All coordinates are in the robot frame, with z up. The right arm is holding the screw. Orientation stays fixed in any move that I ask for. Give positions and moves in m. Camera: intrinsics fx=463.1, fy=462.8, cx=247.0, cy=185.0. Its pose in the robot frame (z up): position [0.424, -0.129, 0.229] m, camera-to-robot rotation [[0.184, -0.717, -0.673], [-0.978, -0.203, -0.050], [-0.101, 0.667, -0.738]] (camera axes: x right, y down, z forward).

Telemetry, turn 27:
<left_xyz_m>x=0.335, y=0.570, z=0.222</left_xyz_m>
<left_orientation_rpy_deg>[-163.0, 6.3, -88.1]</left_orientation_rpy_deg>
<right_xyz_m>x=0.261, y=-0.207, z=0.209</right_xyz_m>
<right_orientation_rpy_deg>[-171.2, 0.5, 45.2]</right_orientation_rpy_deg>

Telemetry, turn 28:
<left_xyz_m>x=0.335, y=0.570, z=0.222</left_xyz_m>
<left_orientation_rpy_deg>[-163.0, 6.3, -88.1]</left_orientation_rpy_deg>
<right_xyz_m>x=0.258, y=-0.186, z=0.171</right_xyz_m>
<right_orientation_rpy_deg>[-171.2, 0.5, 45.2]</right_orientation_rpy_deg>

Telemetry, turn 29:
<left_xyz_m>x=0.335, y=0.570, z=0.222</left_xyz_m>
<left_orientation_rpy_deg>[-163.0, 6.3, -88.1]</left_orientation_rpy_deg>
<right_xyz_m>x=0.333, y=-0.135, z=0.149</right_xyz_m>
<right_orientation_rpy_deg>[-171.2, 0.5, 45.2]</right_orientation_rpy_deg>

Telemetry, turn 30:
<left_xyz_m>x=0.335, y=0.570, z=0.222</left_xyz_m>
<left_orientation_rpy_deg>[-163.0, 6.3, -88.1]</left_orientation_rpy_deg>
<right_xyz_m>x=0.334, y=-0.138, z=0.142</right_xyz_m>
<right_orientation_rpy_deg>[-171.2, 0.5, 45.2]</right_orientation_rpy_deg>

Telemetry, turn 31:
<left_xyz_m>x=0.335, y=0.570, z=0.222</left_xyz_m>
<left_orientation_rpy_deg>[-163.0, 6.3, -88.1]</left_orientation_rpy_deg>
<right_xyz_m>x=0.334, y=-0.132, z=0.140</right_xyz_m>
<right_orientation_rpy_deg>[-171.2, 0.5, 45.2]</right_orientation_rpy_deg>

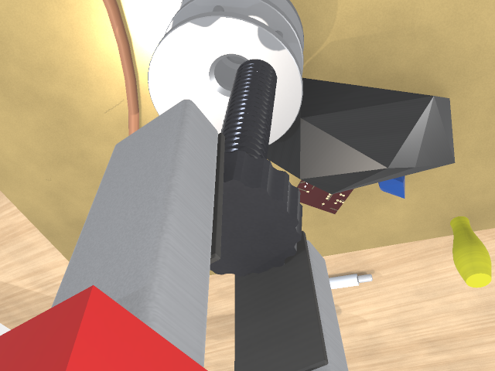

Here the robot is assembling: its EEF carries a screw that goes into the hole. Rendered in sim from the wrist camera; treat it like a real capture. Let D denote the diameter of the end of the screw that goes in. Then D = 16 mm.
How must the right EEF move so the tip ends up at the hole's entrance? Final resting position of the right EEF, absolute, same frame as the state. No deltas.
x=0.320, y=-0.123, z=0.119
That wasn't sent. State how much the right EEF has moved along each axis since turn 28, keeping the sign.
x=0.076, y=0.054, z=-0.031
